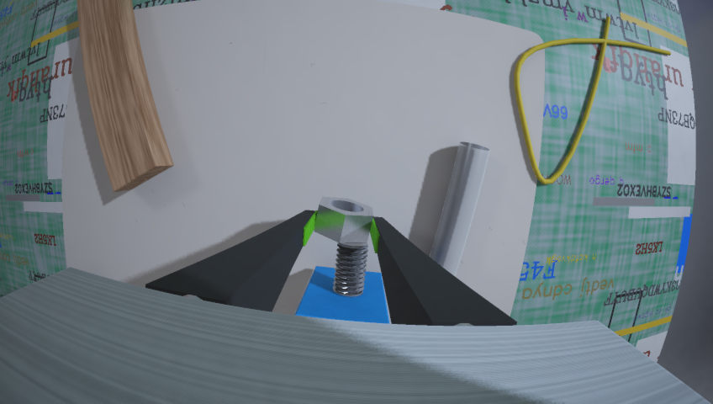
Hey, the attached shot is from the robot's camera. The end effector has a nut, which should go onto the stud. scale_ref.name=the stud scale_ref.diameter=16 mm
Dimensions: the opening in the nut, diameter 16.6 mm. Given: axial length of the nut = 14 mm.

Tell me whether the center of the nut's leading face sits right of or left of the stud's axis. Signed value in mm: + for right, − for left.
-6.3
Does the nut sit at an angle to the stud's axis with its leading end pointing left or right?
left
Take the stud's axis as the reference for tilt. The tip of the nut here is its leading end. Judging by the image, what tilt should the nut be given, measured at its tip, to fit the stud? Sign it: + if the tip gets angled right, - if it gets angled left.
6.7°
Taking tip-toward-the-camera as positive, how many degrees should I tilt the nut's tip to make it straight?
7.8 degrees
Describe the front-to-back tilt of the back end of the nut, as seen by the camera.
Leaning toward the camera
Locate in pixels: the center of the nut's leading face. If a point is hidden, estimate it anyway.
[341, 231]
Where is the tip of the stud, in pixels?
[353, 242]
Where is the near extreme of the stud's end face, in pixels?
[353, 246]
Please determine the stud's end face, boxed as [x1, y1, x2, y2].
[338, 238, 367, 246]
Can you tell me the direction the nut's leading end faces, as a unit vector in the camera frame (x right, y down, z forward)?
[-0.21, 0.94, 0.25]
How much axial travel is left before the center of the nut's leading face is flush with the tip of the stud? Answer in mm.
4.6 mm
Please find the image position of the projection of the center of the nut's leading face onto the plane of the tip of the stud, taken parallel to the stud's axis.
[340, 240]
